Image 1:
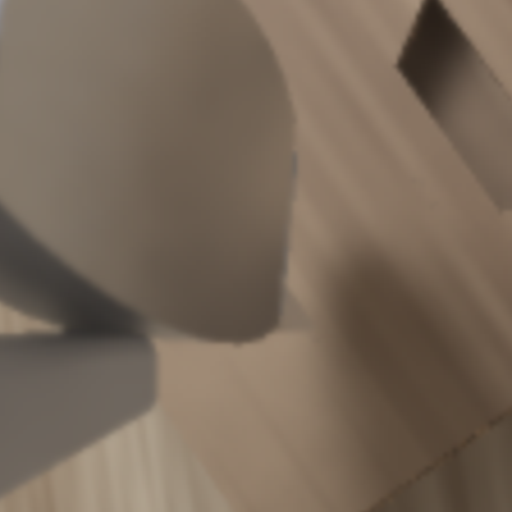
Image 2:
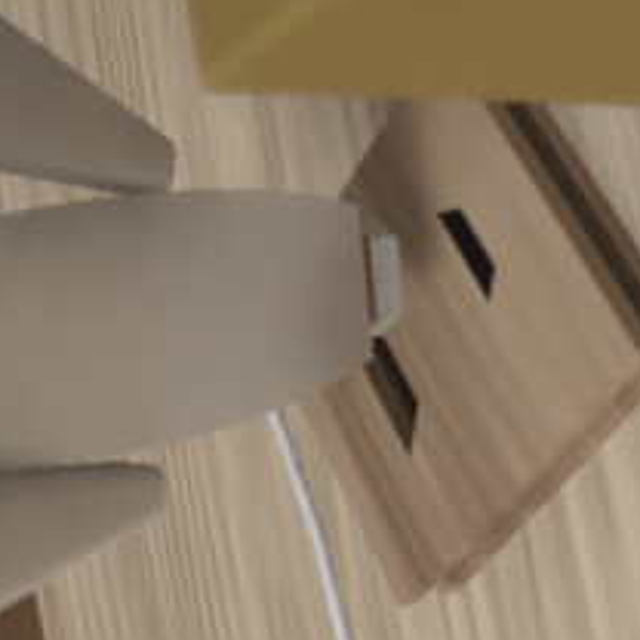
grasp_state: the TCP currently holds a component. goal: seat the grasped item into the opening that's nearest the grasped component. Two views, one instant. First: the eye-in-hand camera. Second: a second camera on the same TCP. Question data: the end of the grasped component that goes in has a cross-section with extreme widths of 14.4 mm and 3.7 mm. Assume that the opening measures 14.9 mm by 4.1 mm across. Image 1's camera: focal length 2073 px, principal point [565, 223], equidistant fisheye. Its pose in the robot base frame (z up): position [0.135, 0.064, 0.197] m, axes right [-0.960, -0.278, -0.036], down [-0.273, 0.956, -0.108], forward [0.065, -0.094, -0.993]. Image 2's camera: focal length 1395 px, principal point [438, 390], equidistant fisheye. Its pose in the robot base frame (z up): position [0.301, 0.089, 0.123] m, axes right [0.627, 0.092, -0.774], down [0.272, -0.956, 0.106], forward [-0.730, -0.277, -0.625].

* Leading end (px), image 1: [270, 235]
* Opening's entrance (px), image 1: [254, 276]
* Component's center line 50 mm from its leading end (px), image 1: [64, 101]
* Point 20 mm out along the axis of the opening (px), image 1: [209, 256]
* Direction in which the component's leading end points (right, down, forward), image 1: [0.13, 0.18, 0.98]
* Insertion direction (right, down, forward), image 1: [0.04, 0.11, 0.99]
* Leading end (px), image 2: [390, 275]
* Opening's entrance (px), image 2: [469, 247]
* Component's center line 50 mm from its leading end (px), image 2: [24, 337]
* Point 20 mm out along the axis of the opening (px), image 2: [337, 254]
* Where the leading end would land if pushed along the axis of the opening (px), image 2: [454, 270]
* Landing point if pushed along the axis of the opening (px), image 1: [290, 246]

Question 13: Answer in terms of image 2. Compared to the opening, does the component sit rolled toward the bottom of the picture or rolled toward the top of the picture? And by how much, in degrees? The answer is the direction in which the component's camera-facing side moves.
Down, 39°

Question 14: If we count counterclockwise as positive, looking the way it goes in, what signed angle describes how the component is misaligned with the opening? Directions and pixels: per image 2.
-39°

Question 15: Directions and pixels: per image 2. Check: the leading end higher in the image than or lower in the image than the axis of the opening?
Lower

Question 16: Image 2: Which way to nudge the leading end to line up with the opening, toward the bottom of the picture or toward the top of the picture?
Up

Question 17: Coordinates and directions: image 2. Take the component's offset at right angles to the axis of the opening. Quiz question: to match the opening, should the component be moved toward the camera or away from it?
Toward it

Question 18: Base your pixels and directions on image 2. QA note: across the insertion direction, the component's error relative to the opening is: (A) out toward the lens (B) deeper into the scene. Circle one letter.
B

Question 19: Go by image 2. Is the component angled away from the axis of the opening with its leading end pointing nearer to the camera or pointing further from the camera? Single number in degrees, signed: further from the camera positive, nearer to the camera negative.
6

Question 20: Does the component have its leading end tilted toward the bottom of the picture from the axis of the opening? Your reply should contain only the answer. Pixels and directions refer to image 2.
No

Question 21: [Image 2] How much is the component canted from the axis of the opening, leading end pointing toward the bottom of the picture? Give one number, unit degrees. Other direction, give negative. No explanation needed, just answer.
-4
